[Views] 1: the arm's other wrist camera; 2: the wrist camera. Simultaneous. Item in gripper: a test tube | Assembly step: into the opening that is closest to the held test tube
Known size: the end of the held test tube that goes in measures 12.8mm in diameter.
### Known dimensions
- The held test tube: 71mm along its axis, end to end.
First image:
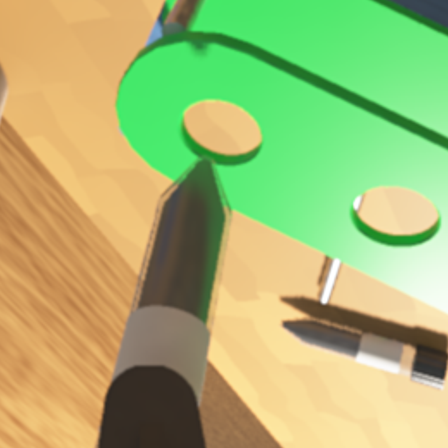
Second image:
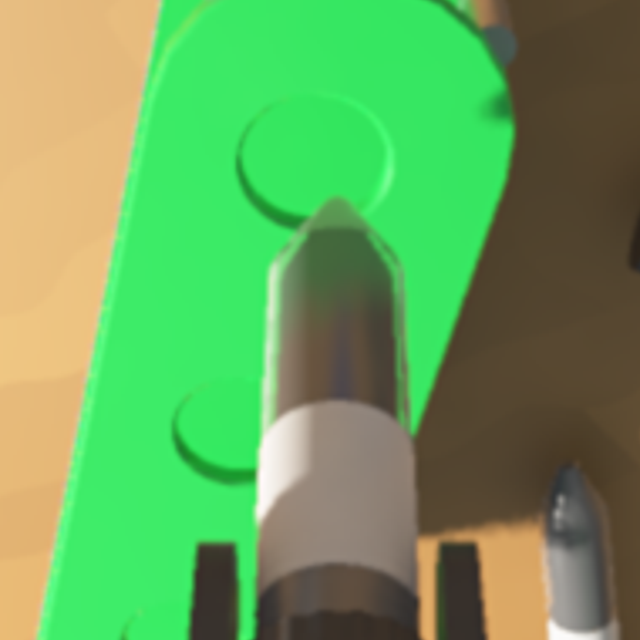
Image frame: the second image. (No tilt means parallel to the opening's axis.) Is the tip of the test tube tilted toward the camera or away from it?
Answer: toward

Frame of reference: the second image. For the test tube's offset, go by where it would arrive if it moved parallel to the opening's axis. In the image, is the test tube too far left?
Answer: No

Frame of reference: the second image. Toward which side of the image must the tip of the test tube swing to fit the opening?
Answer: Left

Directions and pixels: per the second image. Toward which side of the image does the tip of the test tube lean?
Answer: Right

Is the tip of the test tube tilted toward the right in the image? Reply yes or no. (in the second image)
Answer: yes
